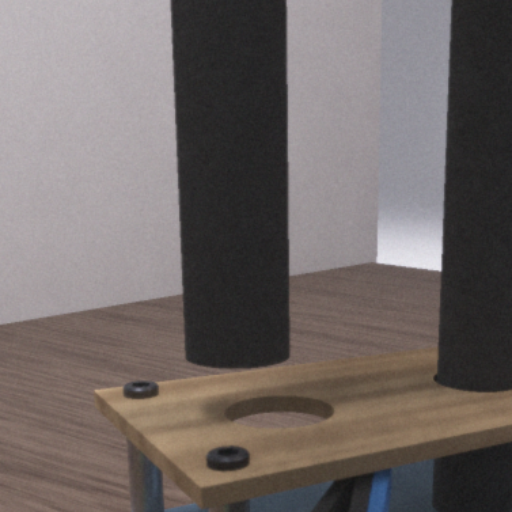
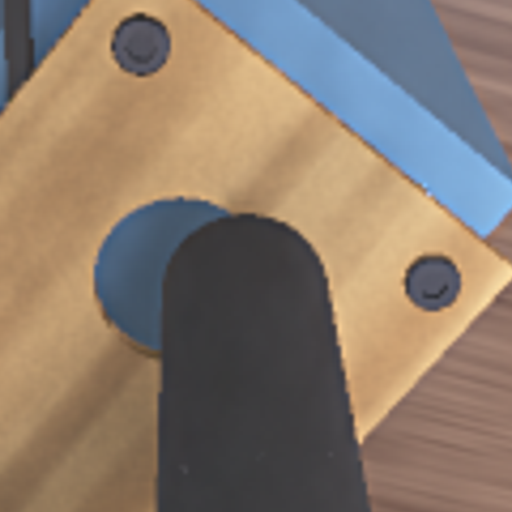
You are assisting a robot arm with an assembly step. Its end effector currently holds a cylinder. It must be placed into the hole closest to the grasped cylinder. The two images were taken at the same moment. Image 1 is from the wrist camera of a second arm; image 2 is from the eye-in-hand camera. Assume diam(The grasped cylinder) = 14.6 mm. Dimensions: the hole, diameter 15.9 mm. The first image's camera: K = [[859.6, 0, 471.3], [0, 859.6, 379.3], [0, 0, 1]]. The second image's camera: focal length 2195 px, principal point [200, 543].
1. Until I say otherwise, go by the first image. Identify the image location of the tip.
[238, 355]
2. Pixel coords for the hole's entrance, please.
[280, 411]
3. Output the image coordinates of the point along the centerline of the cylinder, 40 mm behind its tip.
[231, 62]
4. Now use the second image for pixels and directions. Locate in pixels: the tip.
[245, 294]
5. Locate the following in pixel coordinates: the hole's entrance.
[180, 281]
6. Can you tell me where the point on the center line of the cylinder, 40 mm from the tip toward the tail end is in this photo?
[259, 479]
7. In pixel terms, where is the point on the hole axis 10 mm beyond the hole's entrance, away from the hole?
[180, 318]
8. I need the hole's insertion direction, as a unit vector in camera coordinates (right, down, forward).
[-0.01, -0.43, 0.90]
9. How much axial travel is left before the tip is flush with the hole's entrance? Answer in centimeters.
0.82 cm
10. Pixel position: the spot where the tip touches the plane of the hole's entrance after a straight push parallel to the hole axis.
[242, 265]
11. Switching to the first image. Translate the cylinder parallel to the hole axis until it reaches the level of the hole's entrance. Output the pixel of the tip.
[239, 409]
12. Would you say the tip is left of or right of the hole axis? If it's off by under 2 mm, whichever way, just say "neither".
left
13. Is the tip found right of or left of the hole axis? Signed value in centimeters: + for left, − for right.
0.58
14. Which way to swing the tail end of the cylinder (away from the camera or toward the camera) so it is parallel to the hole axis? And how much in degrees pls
0°
